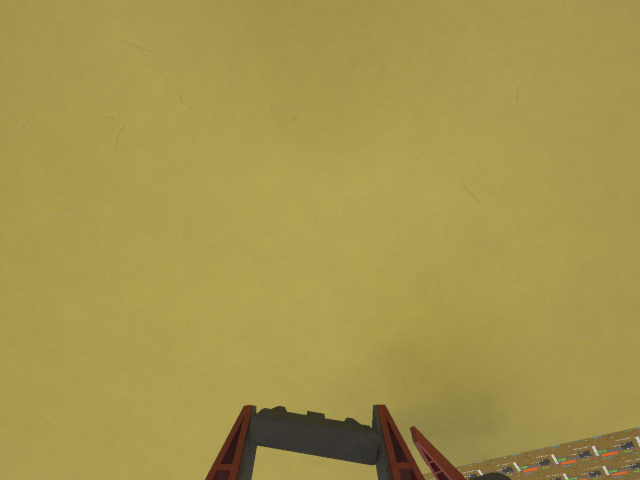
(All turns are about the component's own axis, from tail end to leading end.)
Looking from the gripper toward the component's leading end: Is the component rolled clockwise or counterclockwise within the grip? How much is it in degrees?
9 deg clockwise
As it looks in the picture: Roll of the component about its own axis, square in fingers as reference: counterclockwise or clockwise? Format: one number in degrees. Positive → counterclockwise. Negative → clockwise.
-9
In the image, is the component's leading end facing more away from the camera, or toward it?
Away
